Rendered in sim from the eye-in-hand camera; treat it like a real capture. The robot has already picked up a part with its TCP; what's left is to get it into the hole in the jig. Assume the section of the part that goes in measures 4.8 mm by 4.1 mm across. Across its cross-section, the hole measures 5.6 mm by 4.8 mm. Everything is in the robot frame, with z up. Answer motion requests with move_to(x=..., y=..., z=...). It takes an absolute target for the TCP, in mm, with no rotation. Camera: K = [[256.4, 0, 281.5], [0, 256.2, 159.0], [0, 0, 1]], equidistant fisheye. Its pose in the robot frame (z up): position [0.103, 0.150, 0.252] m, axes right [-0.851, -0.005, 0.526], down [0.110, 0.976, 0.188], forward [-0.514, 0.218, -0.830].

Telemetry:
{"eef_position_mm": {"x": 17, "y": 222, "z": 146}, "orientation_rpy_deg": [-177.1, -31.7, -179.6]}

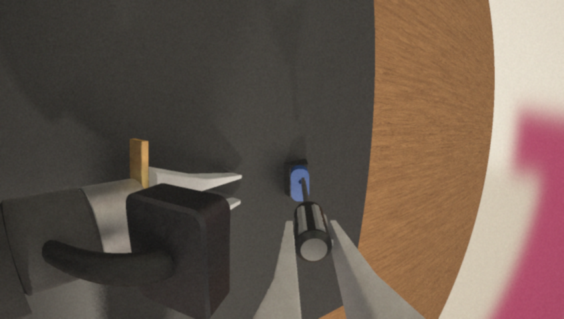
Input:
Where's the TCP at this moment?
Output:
{"x": 17, "y": 222, "z": 146}
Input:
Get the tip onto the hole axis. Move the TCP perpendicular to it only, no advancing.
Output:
move_to(x=17, y=234, z=146)
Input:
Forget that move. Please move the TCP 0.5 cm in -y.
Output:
move_to(x=17, y=217, z=146)
